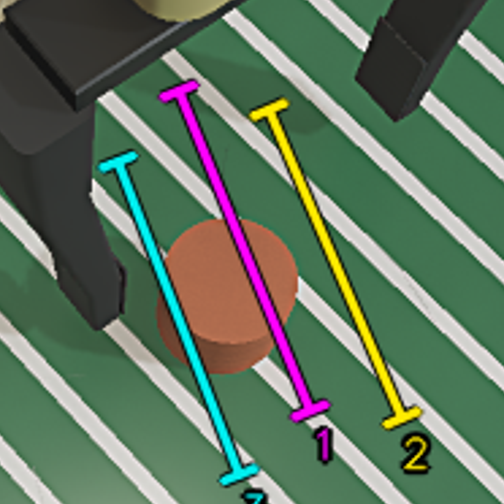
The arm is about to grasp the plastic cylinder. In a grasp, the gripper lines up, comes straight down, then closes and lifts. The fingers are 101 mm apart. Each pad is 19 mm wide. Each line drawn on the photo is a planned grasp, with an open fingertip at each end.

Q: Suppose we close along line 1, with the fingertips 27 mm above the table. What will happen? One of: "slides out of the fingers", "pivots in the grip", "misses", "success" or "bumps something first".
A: misses
